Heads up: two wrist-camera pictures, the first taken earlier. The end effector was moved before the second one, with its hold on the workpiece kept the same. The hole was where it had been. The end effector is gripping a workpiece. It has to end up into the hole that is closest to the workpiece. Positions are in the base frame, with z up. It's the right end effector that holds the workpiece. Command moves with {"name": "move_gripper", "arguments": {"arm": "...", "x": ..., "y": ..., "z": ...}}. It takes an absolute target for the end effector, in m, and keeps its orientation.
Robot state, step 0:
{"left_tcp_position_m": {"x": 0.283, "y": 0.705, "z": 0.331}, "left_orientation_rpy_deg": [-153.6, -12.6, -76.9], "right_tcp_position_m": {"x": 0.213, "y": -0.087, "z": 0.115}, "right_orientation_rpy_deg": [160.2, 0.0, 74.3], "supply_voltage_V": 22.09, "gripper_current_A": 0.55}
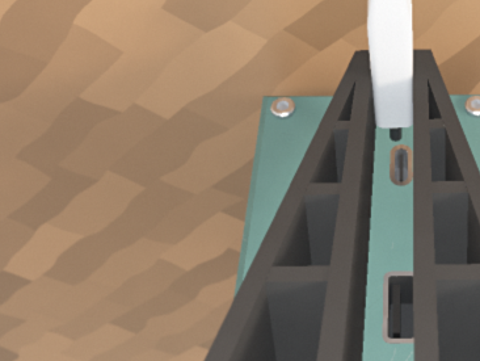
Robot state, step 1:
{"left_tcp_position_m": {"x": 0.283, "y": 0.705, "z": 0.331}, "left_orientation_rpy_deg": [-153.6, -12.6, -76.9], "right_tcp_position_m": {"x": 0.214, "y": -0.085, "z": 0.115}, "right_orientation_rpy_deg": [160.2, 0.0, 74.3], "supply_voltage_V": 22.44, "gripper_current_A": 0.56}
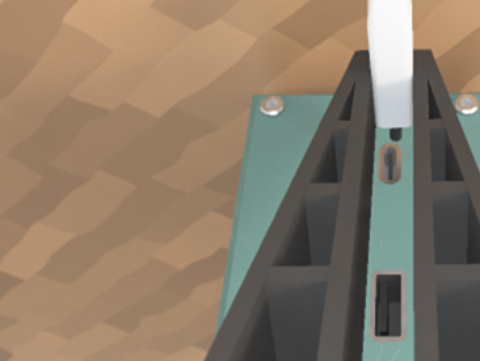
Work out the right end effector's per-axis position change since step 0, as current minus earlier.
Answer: {"x": 0.001, "y": 0.002, "z": 0.000}

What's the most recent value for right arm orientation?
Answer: [160.2, 0.0, 74.3]
